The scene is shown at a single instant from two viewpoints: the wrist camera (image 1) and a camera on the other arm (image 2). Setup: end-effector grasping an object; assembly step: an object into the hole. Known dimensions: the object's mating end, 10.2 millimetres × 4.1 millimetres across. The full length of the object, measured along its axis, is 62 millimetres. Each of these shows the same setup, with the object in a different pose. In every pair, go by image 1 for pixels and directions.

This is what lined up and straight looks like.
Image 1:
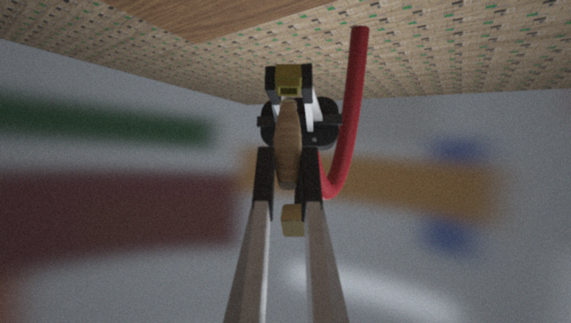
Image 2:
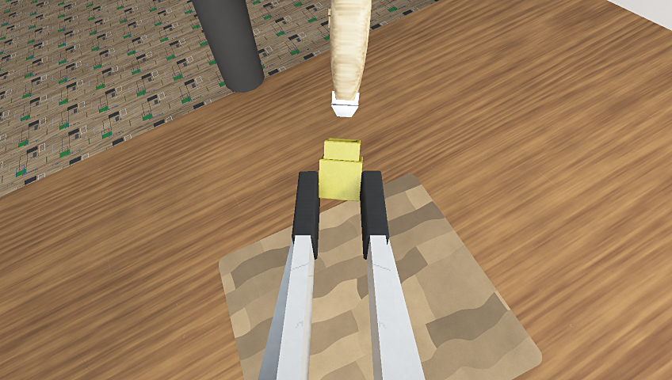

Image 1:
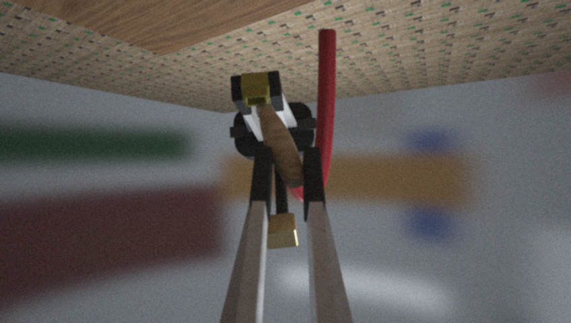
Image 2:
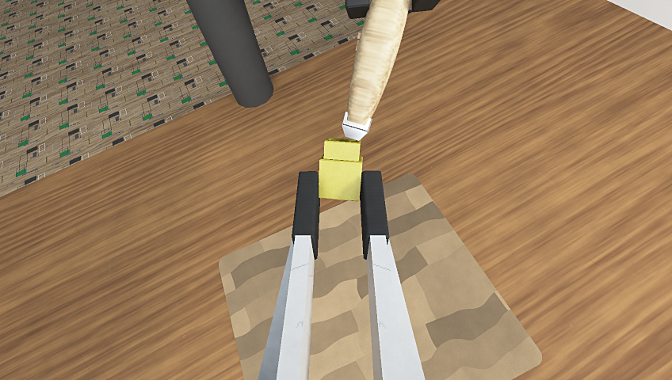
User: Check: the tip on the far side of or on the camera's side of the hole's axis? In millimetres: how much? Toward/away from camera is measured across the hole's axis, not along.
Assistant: Far side, 2 mm
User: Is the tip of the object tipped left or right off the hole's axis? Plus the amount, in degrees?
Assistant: Left, 12 degrees
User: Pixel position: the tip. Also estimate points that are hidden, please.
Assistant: (262, 105)
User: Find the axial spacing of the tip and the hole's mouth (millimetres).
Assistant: 1 mm

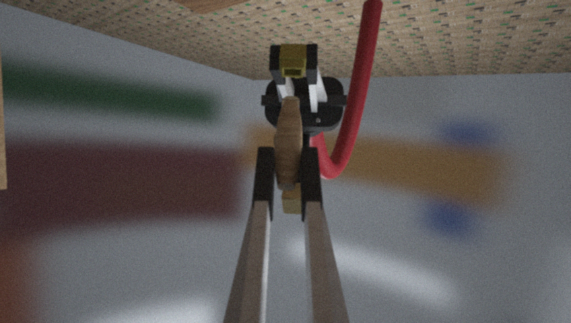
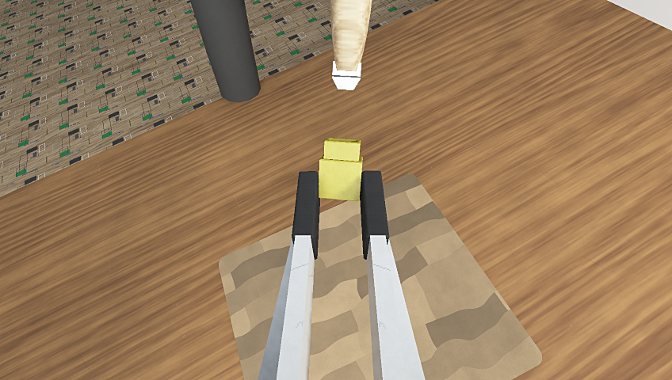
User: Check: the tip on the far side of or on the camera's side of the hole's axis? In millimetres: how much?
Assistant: Far side, 3 mm
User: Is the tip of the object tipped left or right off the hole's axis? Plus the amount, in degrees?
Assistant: 0 degrees
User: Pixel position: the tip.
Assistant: (291, 97)
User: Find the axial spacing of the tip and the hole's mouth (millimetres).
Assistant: 19 mm
